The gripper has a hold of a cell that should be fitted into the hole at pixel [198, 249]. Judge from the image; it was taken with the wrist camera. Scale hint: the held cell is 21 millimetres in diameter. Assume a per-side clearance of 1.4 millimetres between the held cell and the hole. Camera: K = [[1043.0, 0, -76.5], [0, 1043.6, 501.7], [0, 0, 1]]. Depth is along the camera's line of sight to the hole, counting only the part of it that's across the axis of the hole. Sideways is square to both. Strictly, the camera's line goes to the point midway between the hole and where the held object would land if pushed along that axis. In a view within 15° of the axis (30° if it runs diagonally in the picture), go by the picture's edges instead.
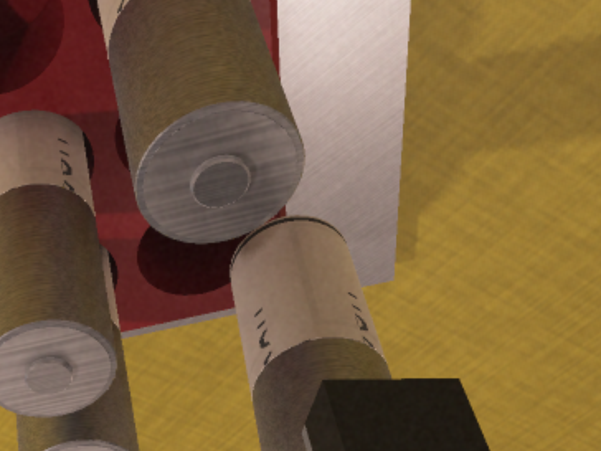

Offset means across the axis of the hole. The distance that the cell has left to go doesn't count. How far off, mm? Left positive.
-14.9 mm
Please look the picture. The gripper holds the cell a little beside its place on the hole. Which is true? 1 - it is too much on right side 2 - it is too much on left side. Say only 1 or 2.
1
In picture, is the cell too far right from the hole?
Yes
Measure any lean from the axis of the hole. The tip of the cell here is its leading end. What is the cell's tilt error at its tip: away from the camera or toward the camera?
The tip is off by 9.4° away from the camera.
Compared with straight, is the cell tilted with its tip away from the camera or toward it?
It's tilted with its tip away from the camera.
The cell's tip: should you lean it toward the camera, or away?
toward
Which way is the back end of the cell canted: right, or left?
It's canted left.
